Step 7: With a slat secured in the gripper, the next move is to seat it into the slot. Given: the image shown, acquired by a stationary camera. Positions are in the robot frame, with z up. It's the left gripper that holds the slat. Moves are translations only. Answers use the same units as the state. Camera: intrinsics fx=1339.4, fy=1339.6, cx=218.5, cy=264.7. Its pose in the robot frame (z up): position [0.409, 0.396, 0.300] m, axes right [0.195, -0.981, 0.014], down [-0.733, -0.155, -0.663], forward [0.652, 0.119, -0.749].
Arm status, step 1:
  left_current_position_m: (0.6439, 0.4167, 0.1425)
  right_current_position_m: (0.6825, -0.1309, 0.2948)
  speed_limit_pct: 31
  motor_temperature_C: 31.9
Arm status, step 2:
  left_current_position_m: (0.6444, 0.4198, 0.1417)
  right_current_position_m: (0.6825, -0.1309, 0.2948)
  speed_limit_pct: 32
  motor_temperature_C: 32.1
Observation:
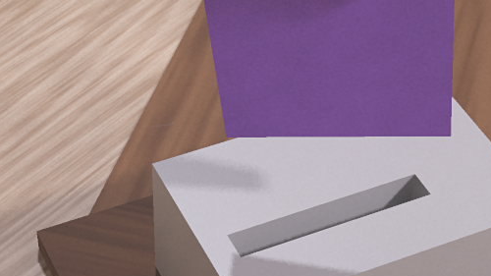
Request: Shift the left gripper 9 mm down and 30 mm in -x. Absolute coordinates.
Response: (0.6144, 0.4198, 0.1327)
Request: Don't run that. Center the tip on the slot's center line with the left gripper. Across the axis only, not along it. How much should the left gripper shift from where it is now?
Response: (0.0004, -0.0005, 0.0000)
